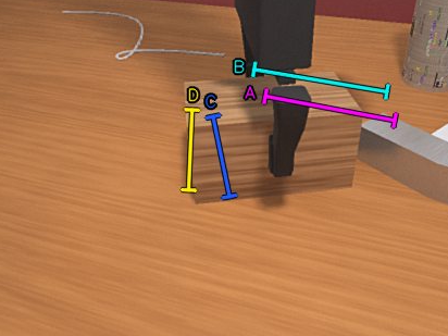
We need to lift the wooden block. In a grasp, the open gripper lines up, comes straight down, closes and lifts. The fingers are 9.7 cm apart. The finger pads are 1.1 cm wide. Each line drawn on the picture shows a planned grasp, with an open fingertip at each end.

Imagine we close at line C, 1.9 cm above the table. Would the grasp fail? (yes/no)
no
